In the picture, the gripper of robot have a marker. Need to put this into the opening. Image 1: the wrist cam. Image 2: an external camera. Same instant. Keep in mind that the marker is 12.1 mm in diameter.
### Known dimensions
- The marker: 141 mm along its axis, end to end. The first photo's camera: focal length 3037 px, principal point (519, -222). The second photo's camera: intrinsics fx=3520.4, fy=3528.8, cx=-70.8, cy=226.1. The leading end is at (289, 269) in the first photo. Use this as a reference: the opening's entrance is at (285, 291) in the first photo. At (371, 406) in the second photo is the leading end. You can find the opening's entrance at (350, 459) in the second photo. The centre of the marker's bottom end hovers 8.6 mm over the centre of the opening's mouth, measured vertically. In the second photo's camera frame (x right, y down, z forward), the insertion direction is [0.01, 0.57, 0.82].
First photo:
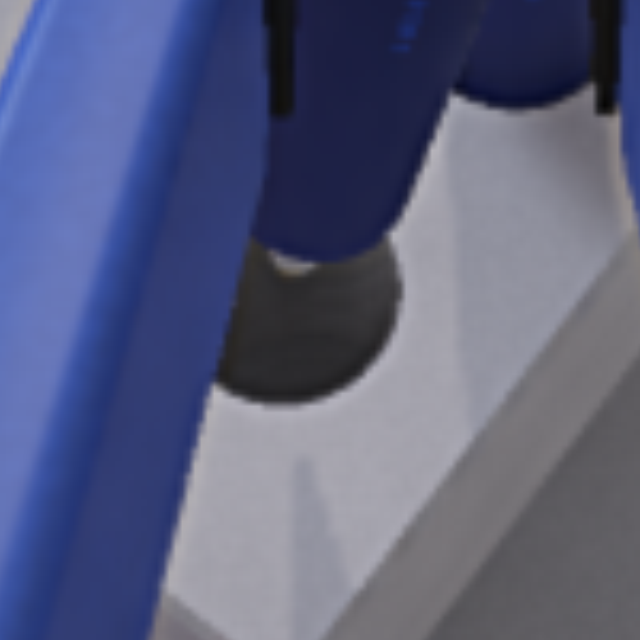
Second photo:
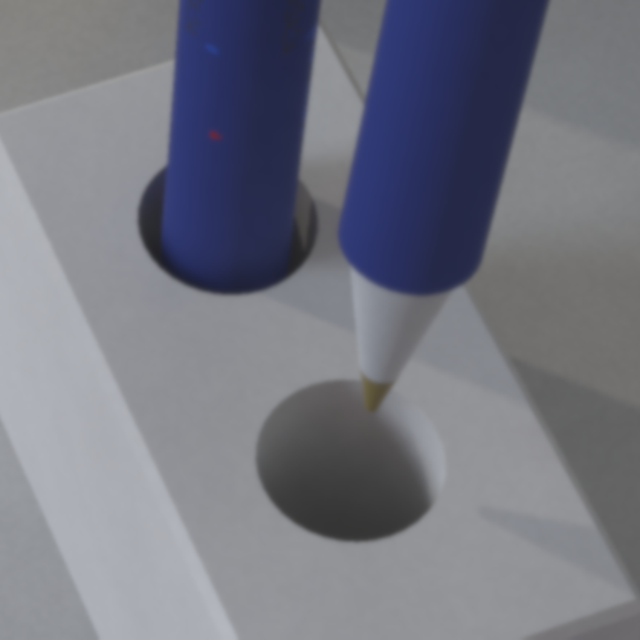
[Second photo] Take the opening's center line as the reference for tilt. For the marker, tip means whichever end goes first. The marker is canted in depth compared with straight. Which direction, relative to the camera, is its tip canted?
Toward the camera
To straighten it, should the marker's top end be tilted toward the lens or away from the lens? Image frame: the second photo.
Toward the lens, 7 degrees.
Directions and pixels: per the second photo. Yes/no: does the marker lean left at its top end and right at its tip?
no
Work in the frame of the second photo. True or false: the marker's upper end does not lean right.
false
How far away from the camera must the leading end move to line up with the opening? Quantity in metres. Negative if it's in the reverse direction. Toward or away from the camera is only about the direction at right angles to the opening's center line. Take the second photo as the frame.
-0.0004
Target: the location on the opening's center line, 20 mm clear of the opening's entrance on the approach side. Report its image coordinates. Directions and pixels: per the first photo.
(270, 208)
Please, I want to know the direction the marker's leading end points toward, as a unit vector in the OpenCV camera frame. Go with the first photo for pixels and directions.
[-0.15, 0.43, 0.89]
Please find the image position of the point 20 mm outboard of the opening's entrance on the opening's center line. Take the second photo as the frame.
(371, 335)
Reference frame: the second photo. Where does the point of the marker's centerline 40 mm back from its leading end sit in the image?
(447, 85)
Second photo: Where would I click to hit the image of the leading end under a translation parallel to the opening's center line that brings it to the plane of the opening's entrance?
(362, 458)
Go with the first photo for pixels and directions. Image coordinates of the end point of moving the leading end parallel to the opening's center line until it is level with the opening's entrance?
(294, 302)
